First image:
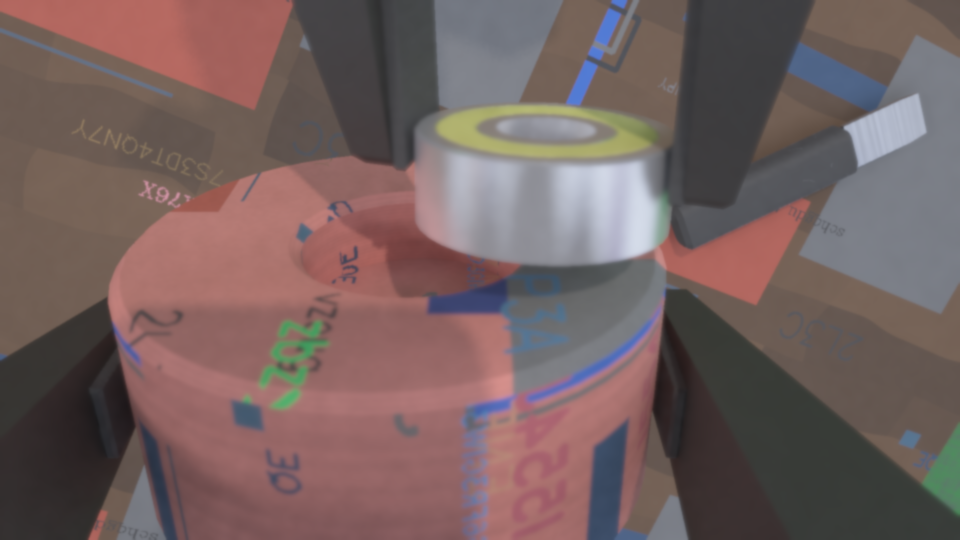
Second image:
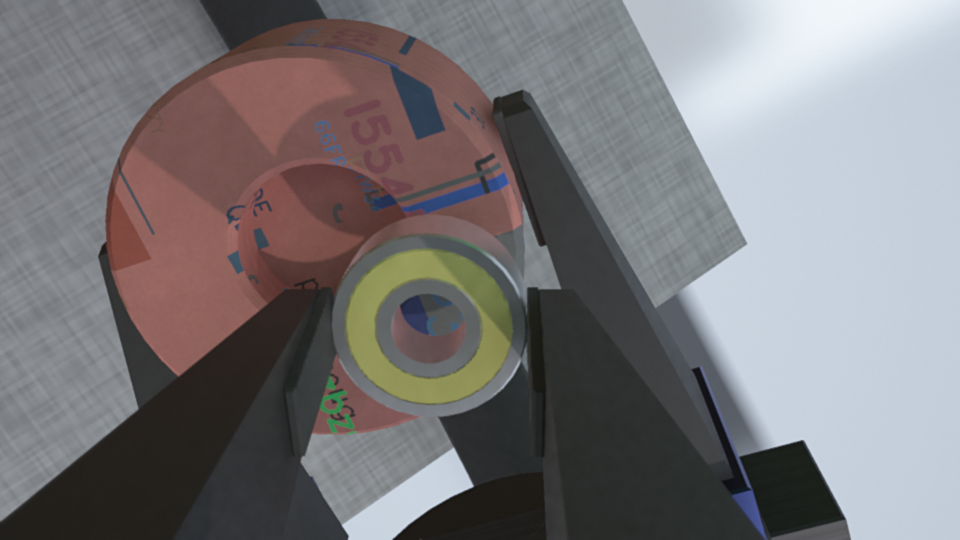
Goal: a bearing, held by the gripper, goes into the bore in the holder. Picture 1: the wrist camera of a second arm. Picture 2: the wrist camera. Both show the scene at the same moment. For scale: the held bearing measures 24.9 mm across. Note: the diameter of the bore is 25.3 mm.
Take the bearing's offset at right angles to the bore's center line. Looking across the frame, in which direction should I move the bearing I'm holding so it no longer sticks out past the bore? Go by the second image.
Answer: To the left.
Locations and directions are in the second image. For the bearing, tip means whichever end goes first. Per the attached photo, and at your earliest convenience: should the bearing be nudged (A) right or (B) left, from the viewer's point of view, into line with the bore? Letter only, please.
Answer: B
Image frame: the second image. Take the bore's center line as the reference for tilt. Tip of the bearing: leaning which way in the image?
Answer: Right
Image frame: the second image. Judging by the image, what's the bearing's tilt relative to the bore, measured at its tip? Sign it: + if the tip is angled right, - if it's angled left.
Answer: 2°
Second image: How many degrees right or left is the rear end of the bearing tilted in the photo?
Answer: 2° left.
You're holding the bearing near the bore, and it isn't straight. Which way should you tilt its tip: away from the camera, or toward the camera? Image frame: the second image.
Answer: toward
